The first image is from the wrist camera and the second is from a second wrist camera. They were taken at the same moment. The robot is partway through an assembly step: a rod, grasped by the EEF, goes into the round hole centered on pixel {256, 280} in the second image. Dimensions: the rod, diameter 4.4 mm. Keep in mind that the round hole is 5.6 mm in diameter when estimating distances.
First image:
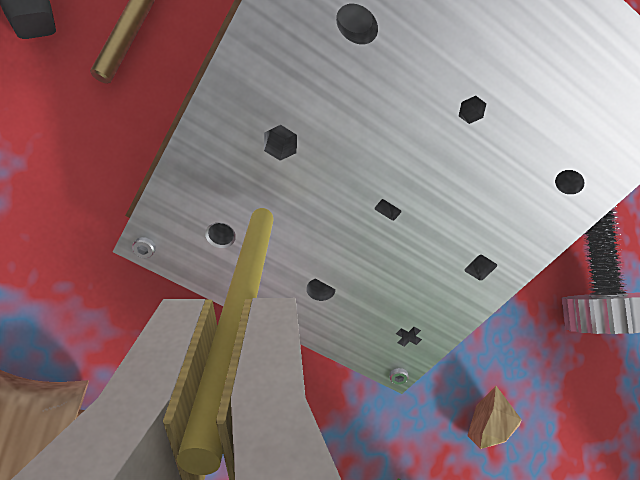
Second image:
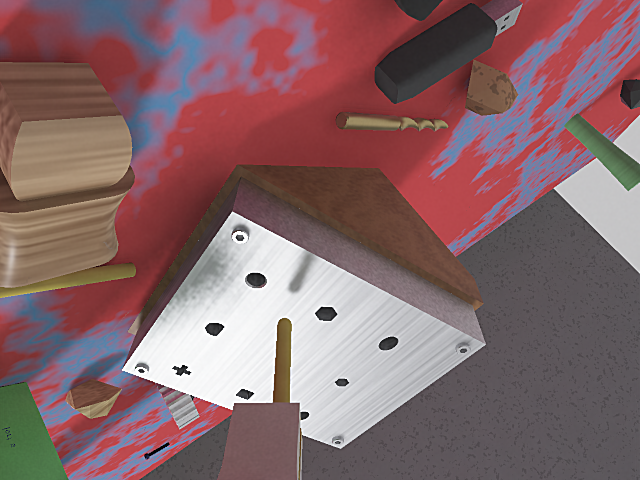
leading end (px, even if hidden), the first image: (263, 214)
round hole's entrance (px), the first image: (220, 235)
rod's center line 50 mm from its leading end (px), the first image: (207, 427)
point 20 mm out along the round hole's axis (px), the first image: (199, 292)
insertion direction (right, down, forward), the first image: [0.02, -0.53, 0.85]
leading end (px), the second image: (284, 319)
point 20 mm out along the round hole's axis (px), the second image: (248, 332)
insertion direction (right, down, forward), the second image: [0.00, -0.62, 0.79]
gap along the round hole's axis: 6 mm
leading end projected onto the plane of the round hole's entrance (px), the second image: (285, 305)
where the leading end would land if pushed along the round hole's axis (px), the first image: (266, 200)

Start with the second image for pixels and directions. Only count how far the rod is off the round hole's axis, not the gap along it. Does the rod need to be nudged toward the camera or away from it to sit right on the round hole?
Toward it

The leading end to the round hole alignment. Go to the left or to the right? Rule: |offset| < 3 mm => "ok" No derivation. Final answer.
left

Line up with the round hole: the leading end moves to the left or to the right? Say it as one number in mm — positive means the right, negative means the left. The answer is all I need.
-10

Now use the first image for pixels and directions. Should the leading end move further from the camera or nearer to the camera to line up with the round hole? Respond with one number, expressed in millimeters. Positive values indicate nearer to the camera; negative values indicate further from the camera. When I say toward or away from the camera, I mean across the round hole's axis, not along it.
-12

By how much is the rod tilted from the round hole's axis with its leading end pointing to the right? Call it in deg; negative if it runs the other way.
0
